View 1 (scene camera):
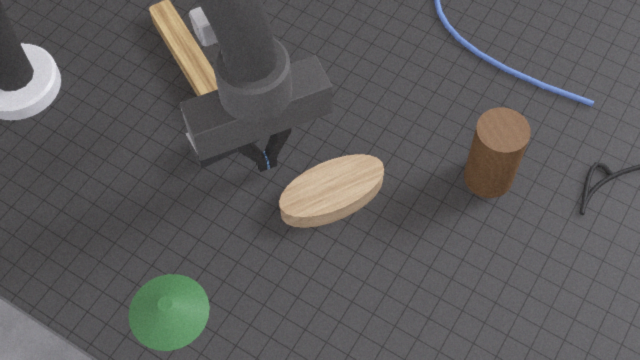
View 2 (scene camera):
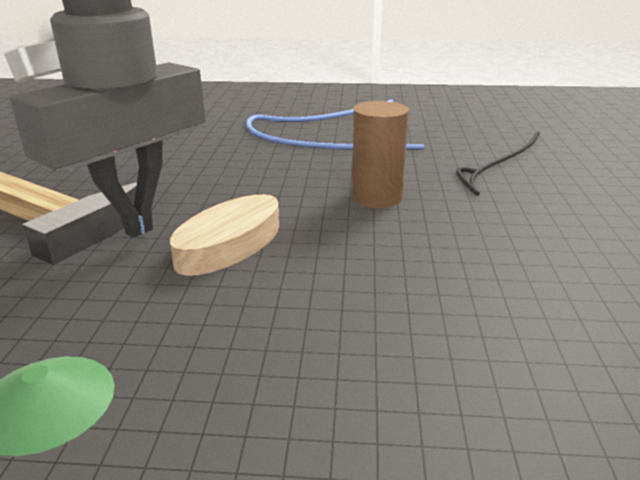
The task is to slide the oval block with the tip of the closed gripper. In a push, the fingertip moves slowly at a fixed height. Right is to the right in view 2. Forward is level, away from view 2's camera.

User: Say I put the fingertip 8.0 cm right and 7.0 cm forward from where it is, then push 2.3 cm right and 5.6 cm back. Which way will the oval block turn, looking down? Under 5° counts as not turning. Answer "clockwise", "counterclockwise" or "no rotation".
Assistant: clockwise
